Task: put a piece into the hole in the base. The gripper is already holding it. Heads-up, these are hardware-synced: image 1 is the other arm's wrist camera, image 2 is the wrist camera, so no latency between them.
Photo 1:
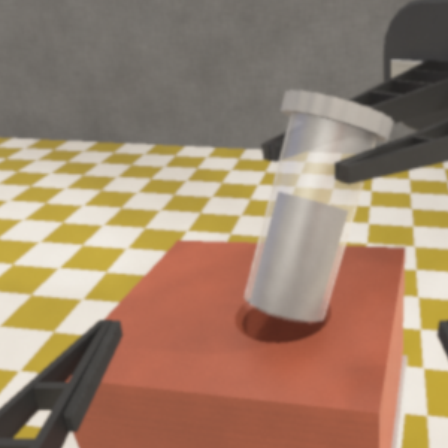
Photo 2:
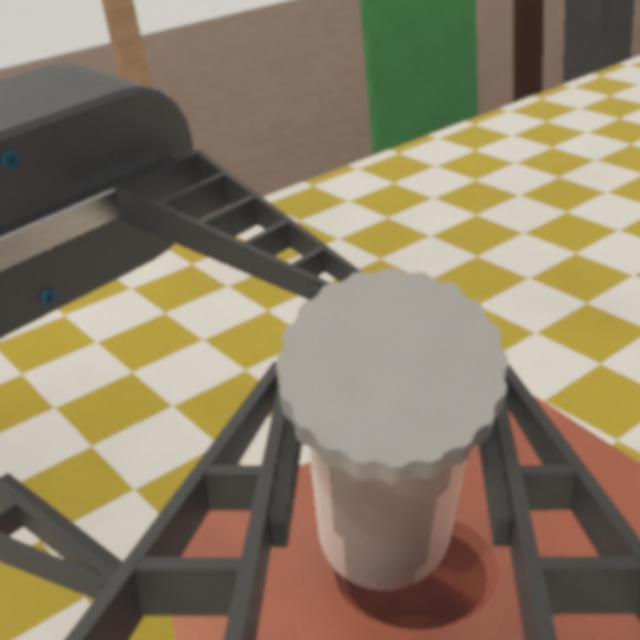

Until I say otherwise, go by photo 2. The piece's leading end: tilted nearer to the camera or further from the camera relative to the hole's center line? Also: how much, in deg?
further, 28°
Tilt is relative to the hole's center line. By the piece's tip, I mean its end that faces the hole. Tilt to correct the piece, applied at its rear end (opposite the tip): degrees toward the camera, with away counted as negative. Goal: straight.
-28°
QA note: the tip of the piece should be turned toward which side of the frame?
Right
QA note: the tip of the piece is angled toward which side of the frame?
Left
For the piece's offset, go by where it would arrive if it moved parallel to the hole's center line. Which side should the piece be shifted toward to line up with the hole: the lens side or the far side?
the lens side
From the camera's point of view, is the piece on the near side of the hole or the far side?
The far side.
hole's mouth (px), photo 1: (283, 314)
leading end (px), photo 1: (283, 309)
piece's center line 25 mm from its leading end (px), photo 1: (306, 227)
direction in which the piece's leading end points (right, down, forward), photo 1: [-0.26, 0.94, 0.20]
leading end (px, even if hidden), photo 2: (384, 526)
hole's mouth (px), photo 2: (416, 566)
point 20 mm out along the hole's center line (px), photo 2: (418, 480)
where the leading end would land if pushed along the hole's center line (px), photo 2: (384, 551)
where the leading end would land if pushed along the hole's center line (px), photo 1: (285, 326)
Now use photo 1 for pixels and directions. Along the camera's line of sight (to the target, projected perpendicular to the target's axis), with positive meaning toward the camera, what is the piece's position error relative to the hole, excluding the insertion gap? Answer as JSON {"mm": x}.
{"mm": 7.1}
